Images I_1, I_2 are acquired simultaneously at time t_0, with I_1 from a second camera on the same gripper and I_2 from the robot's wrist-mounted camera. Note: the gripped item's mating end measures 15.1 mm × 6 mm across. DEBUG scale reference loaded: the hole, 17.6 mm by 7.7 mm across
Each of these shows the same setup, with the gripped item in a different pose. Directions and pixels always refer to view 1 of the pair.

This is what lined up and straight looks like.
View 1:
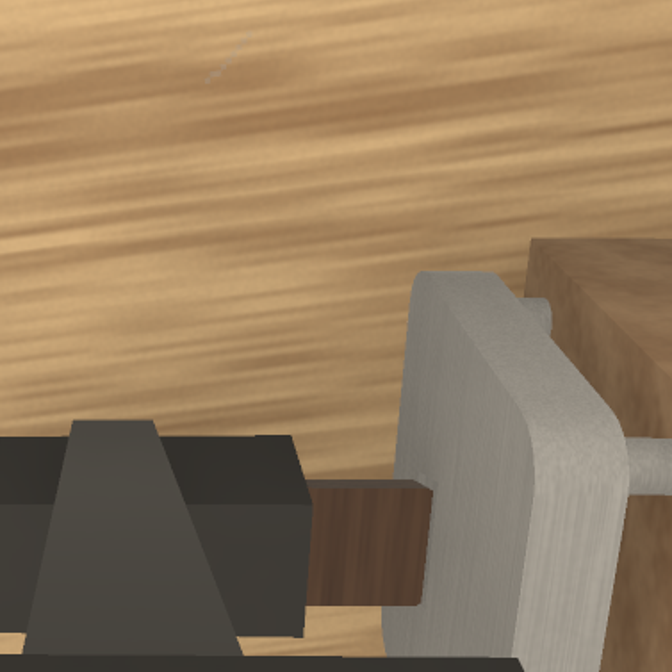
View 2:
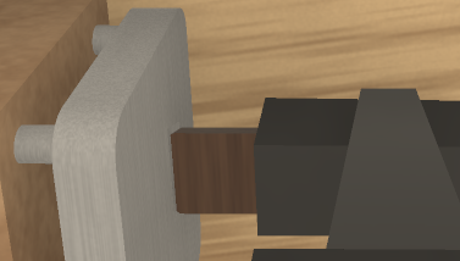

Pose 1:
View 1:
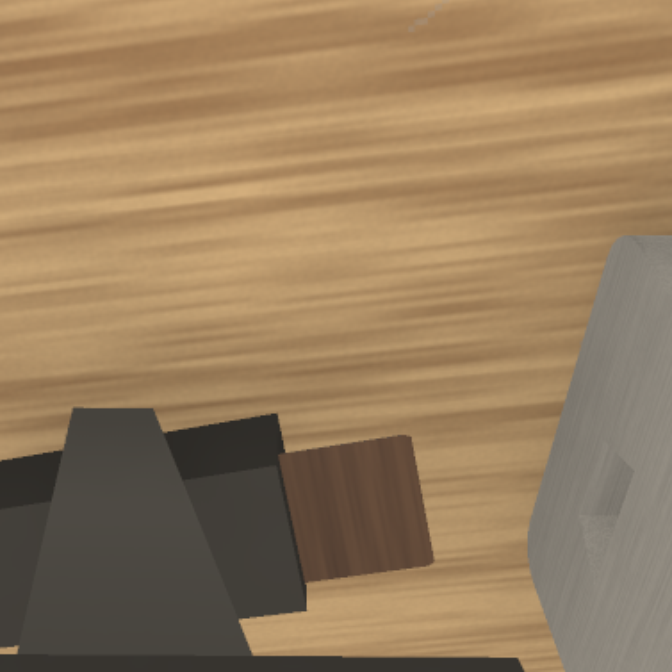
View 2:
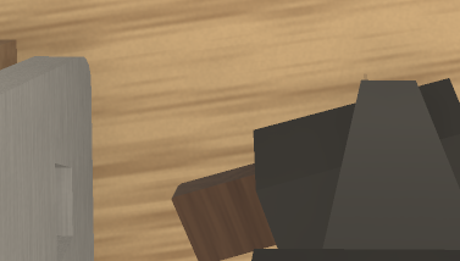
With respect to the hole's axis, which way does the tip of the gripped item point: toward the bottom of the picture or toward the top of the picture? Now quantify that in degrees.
up, 9 degrees
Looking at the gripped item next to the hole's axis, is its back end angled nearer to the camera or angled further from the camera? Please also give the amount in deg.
further, 13 degrees
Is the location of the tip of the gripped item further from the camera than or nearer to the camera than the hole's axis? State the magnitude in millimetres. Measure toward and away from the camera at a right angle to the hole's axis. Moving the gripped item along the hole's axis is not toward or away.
nearer, 1 mm
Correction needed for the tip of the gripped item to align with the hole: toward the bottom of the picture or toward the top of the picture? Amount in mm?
down, 2 mm
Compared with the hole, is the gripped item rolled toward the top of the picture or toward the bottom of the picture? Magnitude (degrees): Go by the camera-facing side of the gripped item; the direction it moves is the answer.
up, 23 degrees
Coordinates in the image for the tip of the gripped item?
(420, 488)
